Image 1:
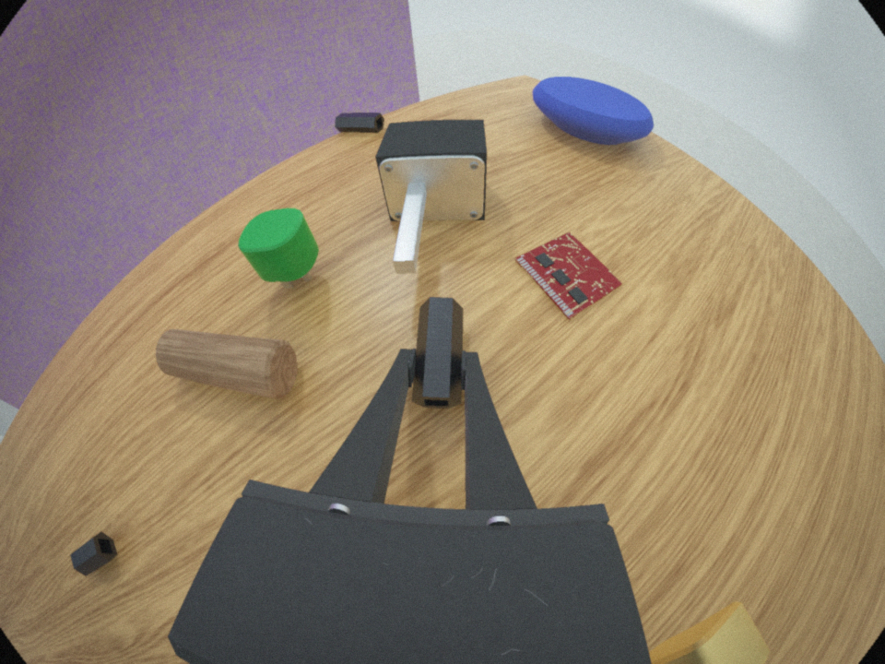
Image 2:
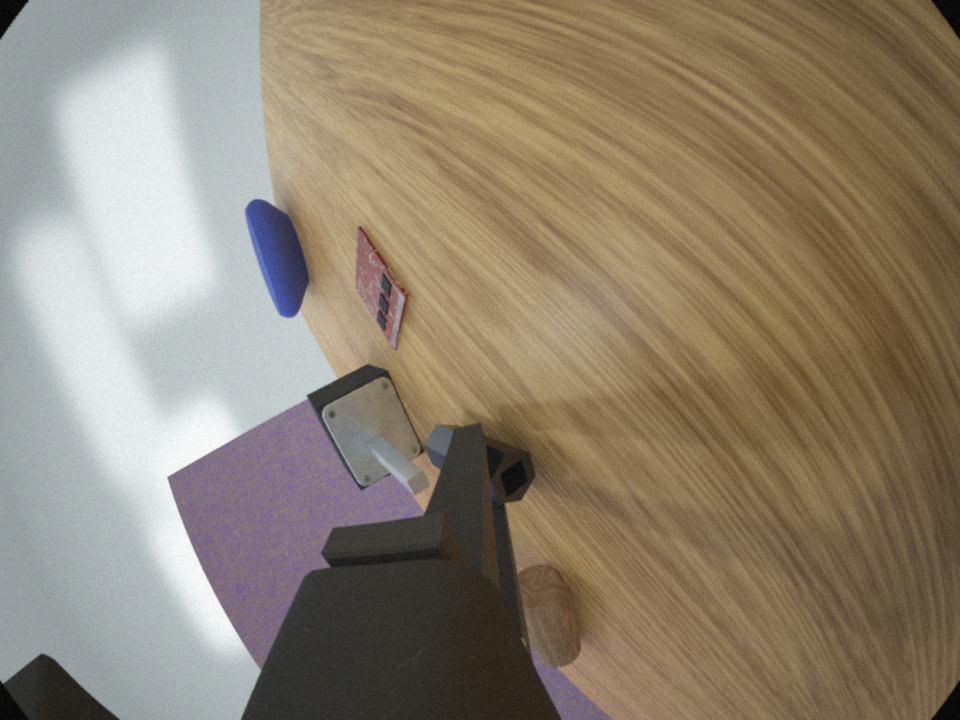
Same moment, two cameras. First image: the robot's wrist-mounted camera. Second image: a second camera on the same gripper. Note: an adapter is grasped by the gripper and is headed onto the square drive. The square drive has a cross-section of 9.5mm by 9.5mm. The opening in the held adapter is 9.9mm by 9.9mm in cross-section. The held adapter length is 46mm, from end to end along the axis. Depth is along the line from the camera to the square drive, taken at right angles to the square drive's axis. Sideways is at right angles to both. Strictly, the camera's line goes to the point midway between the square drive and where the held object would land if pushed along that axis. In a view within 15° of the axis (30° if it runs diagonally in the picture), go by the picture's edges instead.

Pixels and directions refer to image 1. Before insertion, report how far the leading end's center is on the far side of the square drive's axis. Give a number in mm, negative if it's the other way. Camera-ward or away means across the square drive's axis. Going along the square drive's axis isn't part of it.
12

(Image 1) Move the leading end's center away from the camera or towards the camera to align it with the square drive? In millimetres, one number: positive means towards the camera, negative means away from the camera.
12

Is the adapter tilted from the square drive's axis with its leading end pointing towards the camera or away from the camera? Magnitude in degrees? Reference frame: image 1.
1° towards

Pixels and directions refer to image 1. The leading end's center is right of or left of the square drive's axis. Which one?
right

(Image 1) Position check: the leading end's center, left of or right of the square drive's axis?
right
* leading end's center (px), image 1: (441, 307)
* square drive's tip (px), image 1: (404, 267)
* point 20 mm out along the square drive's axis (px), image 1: (398, 303)
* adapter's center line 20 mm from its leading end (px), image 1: (439, 346)
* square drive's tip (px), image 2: (418, 483)
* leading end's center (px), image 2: (444, 444)
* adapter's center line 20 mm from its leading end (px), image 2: (470, 457)
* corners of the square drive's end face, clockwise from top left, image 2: (406, 480), (423, 469), (431, 485), (414, 495)
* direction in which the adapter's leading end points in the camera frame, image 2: [-0.58, -0.06, 0.81]
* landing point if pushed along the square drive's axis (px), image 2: (432, 437)
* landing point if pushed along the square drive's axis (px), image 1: (442, 287)
